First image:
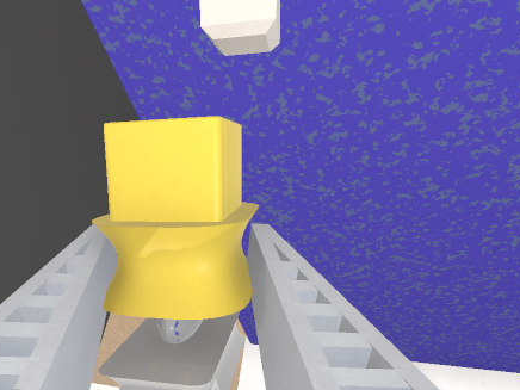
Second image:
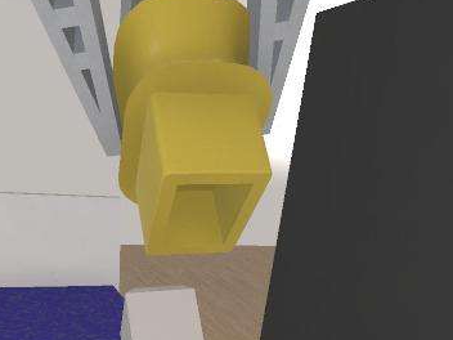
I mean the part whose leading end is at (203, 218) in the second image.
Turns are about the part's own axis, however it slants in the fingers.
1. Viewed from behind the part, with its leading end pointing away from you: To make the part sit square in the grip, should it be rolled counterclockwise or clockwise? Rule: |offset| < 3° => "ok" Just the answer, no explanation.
clockwise
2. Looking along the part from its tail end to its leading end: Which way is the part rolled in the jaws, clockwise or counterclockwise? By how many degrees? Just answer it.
counterclockwise, 14.8°
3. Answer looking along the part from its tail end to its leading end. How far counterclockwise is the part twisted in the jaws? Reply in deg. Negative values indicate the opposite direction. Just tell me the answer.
14.8
